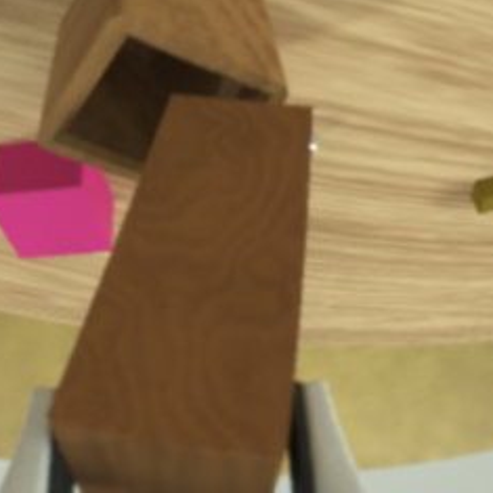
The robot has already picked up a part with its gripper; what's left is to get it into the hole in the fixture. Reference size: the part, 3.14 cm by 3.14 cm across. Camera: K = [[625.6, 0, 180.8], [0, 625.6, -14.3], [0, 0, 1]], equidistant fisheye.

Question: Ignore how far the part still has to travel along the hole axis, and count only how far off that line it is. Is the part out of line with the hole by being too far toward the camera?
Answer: No
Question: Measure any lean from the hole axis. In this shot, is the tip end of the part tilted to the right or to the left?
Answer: It's tilted to the right.
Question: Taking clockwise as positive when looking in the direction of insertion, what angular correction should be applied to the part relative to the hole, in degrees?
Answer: 31.9°
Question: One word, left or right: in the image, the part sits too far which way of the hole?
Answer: right
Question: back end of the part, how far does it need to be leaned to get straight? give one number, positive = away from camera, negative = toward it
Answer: +8.5°
